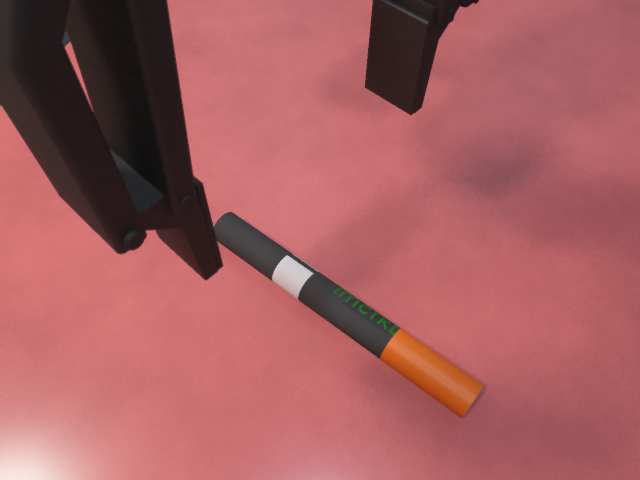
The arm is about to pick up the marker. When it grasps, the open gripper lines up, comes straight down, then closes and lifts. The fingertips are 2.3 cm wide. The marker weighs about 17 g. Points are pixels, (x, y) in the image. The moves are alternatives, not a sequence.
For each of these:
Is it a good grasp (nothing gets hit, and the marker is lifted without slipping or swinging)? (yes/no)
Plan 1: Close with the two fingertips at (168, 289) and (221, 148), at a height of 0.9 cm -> no
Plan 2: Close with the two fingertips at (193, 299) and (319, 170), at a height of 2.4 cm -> no
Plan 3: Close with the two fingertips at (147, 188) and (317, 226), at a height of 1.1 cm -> no
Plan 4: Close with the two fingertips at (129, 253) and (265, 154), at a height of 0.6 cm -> no
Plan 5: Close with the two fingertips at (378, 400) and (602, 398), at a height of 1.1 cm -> no
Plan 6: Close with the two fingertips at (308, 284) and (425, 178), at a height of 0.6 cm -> no
